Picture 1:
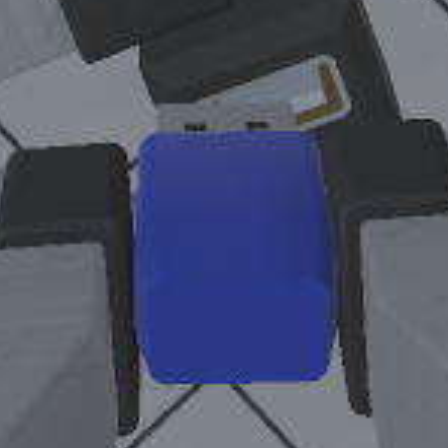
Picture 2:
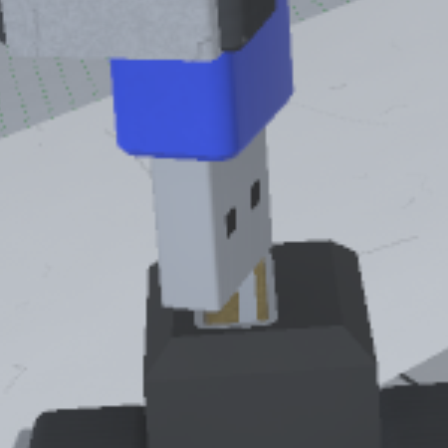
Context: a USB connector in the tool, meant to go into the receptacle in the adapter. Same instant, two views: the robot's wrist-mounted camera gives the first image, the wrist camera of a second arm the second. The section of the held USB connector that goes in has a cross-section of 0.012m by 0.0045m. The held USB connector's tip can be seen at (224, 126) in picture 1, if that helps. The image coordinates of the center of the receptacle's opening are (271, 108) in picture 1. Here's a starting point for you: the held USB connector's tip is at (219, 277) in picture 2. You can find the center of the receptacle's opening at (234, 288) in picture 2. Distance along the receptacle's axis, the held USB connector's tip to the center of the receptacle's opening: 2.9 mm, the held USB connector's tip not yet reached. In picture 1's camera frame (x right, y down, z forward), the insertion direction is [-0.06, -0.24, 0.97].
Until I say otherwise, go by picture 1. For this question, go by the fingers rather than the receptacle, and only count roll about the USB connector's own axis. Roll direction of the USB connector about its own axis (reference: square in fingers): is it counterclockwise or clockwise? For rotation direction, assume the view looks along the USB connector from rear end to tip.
clockwise
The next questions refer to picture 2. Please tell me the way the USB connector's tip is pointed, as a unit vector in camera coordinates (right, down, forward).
[0.05, 0.94, 0.33]
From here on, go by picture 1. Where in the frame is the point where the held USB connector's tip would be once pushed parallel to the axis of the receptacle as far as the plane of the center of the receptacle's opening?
(223, 114)
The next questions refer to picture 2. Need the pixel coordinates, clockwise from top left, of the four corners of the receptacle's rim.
(202, 257), (264, 253), (269, 321), (203, 325)
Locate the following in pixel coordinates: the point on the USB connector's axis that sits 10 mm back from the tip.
(210, 150)
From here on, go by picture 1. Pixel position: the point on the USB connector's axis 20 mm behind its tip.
(231, 221)
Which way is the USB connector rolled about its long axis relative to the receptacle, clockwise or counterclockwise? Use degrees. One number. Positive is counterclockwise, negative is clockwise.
-20.7
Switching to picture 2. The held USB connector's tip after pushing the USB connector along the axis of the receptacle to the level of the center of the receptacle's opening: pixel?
(221, 312)
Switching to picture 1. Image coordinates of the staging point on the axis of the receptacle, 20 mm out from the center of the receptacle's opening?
(283, 199)
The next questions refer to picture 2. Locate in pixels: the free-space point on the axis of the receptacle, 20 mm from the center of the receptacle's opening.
(217, 38)
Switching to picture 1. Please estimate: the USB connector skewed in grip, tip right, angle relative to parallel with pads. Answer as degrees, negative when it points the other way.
-0.1
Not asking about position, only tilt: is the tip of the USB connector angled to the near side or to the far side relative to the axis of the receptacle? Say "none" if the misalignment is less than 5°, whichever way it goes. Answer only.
none
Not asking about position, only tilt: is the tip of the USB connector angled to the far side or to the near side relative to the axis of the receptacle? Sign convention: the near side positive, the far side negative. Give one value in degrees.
0.0
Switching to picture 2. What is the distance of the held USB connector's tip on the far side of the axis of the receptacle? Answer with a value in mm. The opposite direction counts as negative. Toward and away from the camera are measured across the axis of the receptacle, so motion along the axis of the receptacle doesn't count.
-4.2
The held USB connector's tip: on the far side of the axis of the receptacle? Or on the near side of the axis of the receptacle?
near side
